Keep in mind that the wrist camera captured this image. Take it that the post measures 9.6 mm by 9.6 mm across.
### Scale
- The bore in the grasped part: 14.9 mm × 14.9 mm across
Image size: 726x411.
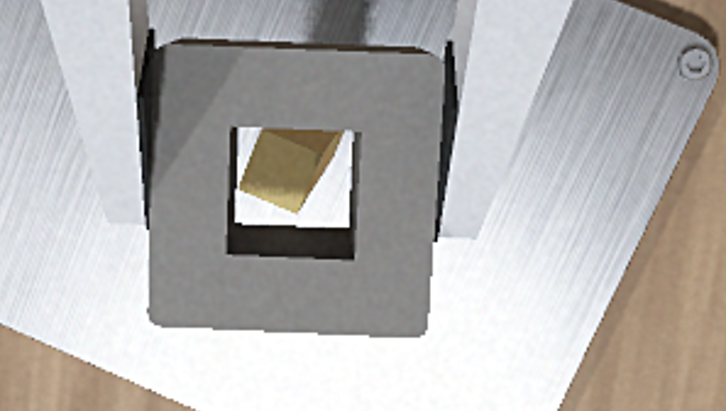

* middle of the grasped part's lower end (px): (294, 169)
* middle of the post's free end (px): (279, 172)
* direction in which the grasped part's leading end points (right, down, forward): [0.04, -0.18, 0.98]
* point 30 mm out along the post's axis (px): (250, 204)
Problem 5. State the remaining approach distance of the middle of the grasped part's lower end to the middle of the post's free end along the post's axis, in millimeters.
Can't tell exactly from nearly end-on: probably 12 to 32 mm. A look from the side would settle it.
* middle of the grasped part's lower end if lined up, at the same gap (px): (261, 192)
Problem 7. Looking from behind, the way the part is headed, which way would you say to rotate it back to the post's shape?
Clockwise.
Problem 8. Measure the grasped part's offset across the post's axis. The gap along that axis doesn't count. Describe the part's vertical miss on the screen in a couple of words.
Too far up
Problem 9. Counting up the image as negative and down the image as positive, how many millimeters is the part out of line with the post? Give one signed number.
-3 mm
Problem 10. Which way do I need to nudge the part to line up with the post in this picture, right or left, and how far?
Left, 4 mm
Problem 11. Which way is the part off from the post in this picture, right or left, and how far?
Right, 4 mm
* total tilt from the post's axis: 5.9 degrees
